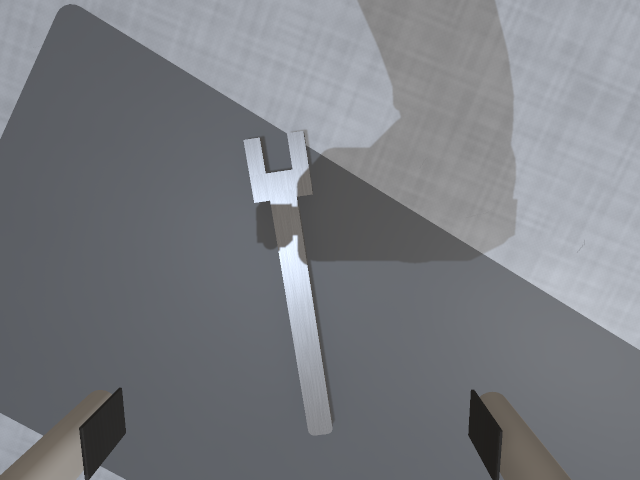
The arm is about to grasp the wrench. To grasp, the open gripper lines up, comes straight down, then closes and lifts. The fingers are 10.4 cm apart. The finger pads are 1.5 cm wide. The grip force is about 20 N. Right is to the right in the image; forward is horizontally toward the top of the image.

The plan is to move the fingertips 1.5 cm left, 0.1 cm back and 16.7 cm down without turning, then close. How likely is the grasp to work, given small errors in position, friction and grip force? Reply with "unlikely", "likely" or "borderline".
likely
